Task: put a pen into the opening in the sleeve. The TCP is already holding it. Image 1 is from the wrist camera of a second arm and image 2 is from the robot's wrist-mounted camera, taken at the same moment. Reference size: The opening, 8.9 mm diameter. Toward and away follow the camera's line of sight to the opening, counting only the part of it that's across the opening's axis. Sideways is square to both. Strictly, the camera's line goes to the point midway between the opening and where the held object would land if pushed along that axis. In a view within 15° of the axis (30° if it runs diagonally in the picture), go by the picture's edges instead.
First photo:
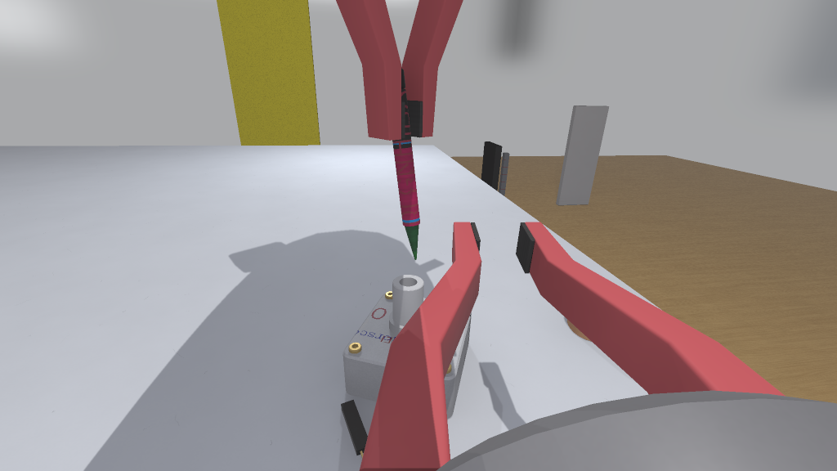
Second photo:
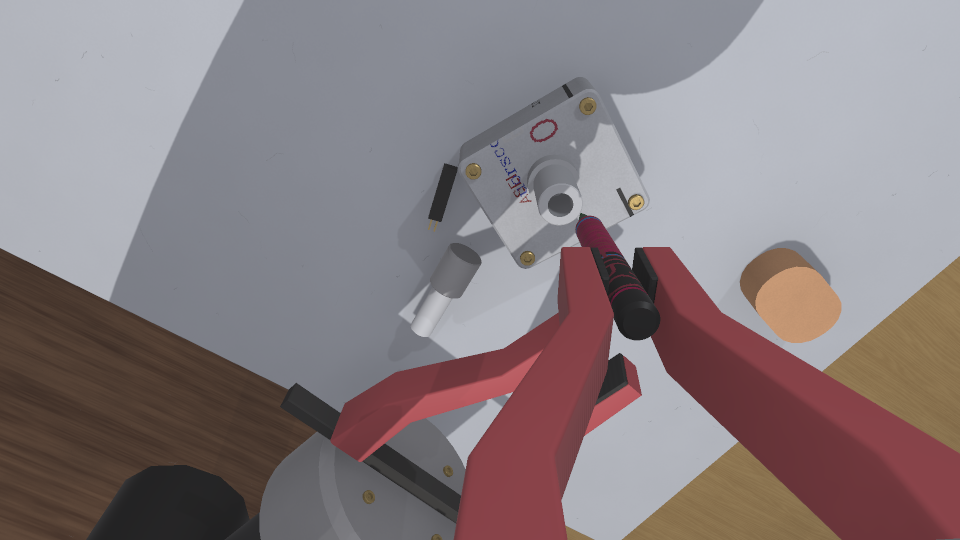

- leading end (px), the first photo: x=415, y=259
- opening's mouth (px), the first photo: x=408, y=281
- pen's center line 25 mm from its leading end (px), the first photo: x=410, y=211
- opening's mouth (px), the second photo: x=560, y=205
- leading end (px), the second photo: x=581, y=214
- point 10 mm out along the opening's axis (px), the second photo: x=564, y=216
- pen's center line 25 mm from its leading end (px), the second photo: x=592, y=234
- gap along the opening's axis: 10 mm
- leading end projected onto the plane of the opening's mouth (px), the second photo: x=576, y=202
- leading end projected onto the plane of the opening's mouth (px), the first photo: x=415, y=277
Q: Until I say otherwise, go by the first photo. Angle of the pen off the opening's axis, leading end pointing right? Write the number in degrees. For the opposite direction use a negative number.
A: 7
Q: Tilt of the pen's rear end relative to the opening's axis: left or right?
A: left
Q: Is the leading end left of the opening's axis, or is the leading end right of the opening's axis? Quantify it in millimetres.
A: 4 mm right
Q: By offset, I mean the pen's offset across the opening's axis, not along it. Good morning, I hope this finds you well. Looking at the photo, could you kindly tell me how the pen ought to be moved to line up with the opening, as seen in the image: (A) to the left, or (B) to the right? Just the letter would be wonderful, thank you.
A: A
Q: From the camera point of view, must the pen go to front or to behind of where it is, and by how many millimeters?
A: To front, 4 mm
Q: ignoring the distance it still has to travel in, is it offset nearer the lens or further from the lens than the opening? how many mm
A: further from the lens, 4 mm
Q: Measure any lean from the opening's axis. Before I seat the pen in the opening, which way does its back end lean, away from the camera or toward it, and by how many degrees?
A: Away from the camera, by 5 degrees.
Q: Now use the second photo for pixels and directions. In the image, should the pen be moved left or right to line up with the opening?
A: Left
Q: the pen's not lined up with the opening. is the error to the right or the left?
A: to the right
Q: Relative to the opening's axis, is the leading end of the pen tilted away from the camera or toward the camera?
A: away
